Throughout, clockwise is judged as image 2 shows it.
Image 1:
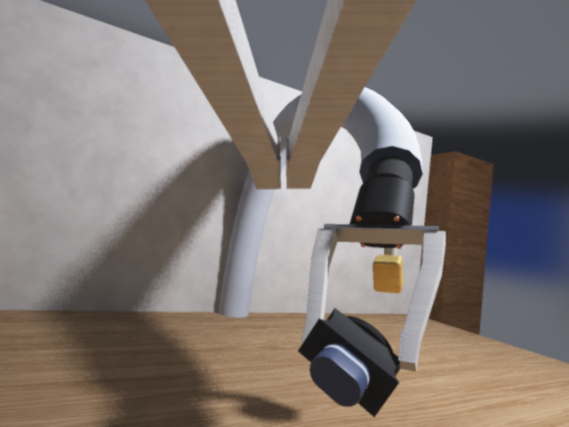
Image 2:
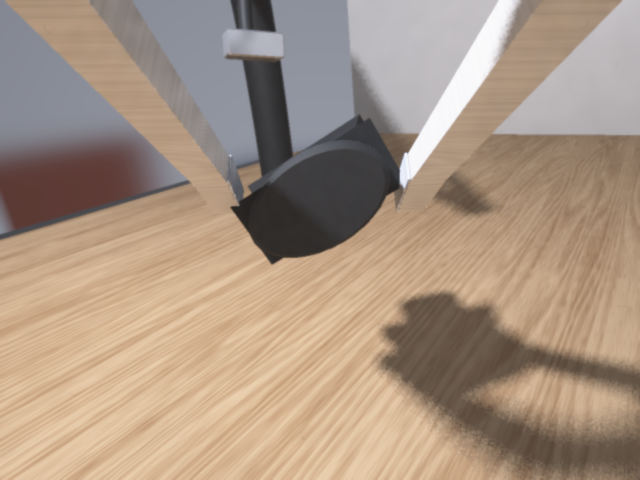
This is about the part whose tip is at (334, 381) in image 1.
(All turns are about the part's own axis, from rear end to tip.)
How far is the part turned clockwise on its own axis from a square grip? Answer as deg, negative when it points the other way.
-32

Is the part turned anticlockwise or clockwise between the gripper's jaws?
anticlockwise

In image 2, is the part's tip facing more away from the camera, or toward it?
away
